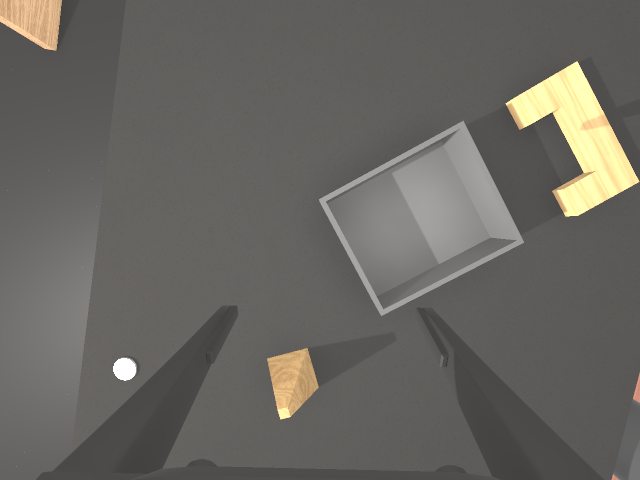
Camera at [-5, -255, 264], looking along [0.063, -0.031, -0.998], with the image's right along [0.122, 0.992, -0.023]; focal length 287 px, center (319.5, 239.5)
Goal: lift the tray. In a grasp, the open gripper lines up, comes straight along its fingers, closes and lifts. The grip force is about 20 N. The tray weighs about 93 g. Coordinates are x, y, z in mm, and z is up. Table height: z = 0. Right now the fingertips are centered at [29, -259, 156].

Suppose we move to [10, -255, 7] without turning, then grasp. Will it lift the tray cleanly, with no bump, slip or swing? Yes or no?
Yes

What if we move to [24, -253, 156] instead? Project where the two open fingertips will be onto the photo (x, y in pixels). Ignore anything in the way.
[251, 293] and [429, 295]

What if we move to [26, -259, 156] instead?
[236, 301] and [414, 303]

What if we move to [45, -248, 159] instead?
[268, 351] and [451, 353]

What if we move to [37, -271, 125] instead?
[235, 307] and [372, 309]

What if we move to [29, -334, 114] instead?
[125, 301] and [250, 303]

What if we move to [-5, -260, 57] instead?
[272, 221] and [366, 222]

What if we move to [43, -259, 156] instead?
[242, 342] and [418, 345]

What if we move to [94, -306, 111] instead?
[195, 407] and [316, 409]
